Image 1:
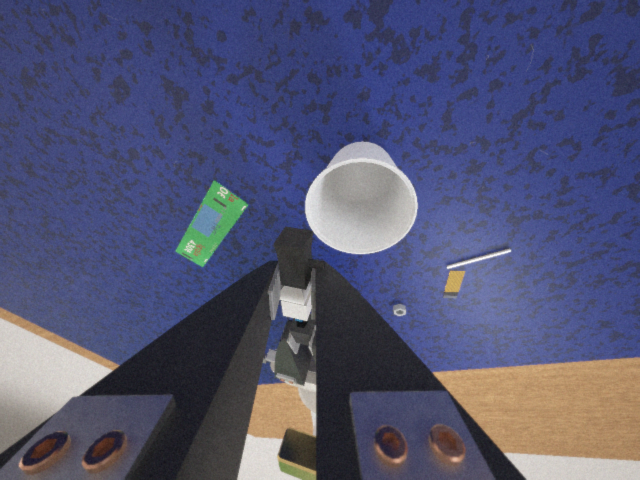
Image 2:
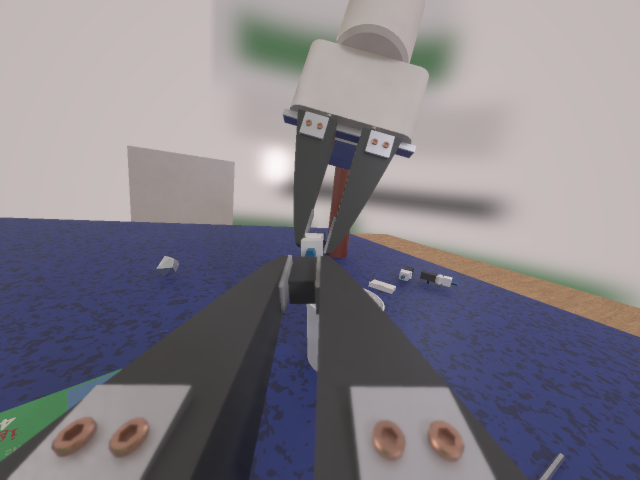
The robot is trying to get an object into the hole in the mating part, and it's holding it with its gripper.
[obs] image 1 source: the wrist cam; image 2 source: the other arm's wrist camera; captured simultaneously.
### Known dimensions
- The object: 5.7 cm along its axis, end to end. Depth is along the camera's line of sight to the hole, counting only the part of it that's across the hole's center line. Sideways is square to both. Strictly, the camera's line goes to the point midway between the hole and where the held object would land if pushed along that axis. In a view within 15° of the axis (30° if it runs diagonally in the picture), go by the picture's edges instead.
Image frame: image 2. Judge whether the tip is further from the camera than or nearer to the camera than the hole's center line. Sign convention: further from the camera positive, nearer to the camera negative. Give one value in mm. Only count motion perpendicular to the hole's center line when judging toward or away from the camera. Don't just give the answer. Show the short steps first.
Image 2: tip at (309, 255), hole at (306, 266)
Image 1: tip at (300, 317), hole at (301, 322)
Let g be the gap along the axis, d the offset away from image 2's camera, and s the offset to the right in image 2
s ≈ 1.1 mm
In image 2 it looks 7.0 mm out along the axis: 0.49 g - 0.87 d + 0.01 s = 7.0
In image 1 it looks 3.0 mm out along the axis: 0.4 g + 0.78 d - 0.47 s = 3.0
Solving: g = 11.7 mm, d = -1.5 mm
So: -1.5
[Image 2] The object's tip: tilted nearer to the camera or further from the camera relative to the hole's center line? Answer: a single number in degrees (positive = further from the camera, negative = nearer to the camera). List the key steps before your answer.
Tip at (309, 255)
50 mm back along its center line: (316, 241)
If it were straight, that would be at (313, 227)
The difference has a component of 13.0 px further from the camera
At about 1.17 px/mm, that's 13.0 / 1.17 = 11.1 mm
Its rear end leans asin(11.1 / 50) = 13° that way, so its tip points nearer to the camera
So: -13
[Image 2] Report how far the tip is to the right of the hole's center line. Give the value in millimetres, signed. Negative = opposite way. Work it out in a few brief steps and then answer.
Tip at (309, 255), hole at (306, 266)
Gap along the axis ≈ 11.7 mm
Pushed straight in, it lands at (308, 264)
Its miss has a component of 2.0 px to the right
Scale that way ≈ 1.84 px/mm
Offset = 2.0 / 1.84 = 1.1 mm
So: 1.1
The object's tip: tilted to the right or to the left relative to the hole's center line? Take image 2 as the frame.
Left
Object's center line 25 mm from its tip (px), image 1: (297, 287)
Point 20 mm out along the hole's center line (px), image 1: (296, 308)
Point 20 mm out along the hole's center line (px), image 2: (308, 251)
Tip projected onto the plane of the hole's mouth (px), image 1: (303, 324)
